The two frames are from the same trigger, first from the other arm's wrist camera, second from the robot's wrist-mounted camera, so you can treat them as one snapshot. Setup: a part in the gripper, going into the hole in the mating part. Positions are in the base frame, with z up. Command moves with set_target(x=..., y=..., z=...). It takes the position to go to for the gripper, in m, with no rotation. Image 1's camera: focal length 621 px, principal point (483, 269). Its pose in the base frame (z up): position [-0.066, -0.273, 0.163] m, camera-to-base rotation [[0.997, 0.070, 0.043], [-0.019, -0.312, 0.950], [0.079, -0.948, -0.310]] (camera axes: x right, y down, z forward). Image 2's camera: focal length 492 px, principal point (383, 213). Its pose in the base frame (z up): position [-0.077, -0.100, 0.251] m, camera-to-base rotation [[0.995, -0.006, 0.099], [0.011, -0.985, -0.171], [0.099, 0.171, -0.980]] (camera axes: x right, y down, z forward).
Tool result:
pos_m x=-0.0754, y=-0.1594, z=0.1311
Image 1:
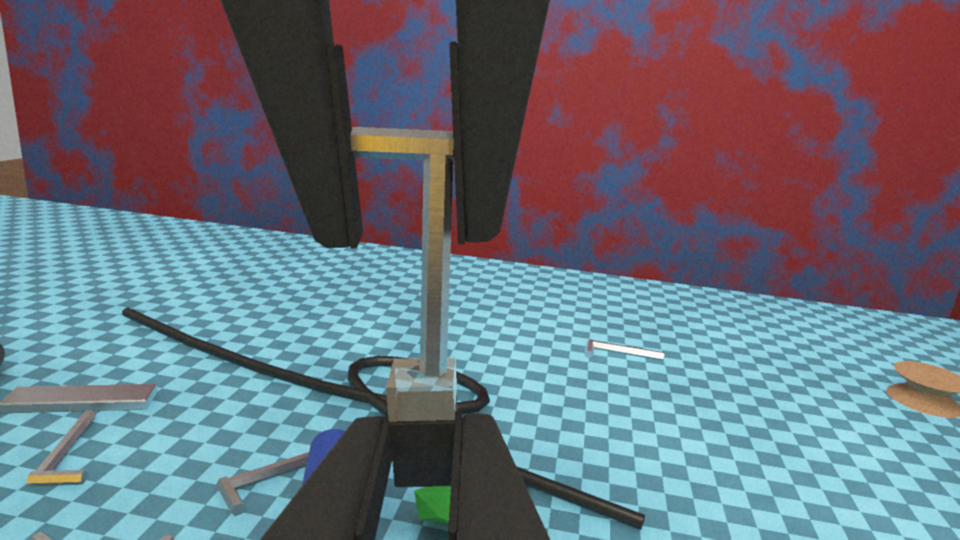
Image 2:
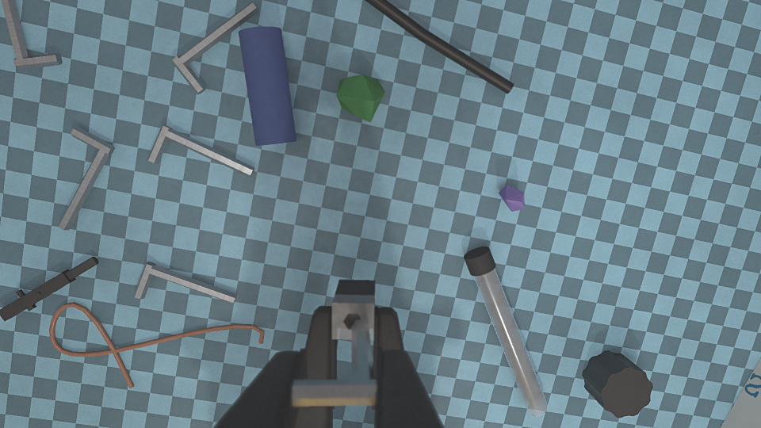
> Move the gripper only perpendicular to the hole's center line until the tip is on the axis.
set_target(x=-0.0777, y=-0.1579, z=0.1309)
